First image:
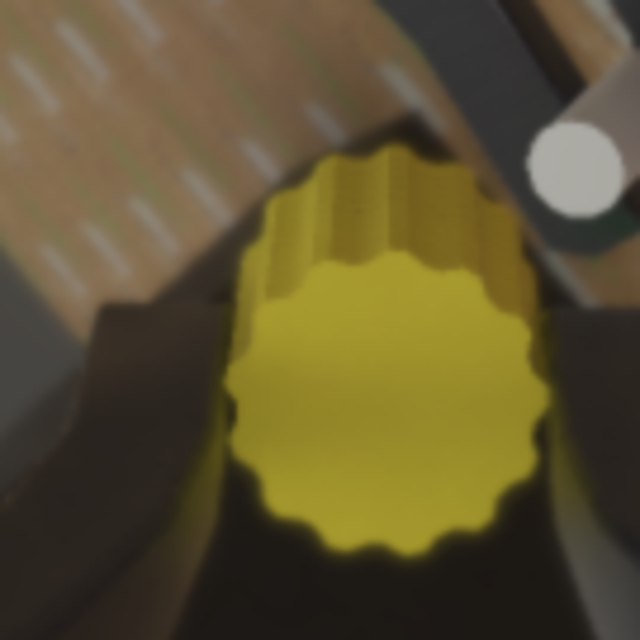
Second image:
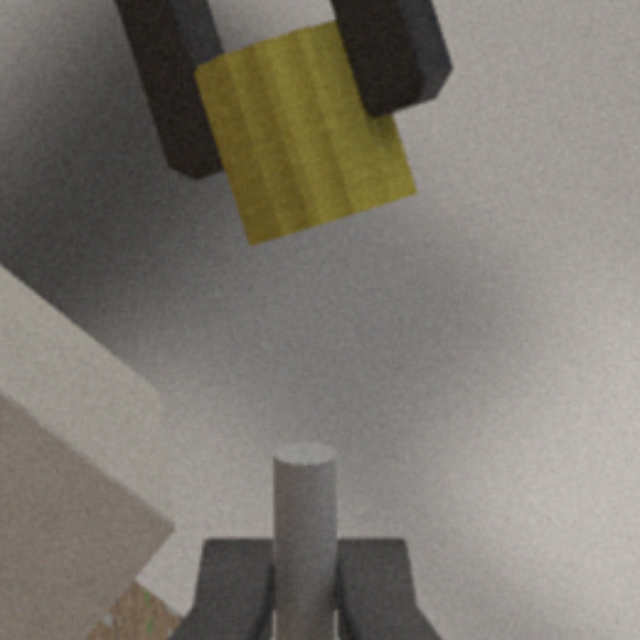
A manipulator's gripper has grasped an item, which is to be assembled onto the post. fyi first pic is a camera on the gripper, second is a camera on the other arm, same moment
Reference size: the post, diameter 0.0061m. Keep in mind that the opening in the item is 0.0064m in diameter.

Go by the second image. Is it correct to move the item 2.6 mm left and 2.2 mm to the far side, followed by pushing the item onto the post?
Not yet. Tilt the item's rear end 17.7° right and 11.4° to the near side, pivoting on its leading end. Then make that move, and push it straight on.
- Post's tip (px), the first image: [575, 169]
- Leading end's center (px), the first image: [387, 285]
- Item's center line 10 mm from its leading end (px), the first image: [386, 354]
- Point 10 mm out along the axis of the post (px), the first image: [523, 222]
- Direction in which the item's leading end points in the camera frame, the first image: [0.00, -0.19, 0.98]
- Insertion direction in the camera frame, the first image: [0.36, -0.19, 0.91]
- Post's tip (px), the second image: [305, 453]
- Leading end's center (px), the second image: [334, 219]
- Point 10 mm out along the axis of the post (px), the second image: [305, 352]
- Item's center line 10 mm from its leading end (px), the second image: [300, 114]
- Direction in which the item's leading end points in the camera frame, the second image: [0.30, 0.95, 0.02]
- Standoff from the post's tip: 23.2 mm
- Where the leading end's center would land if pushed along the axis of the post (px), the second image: [333, 461]
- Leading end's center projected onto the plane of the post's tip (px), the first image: [523, 157]
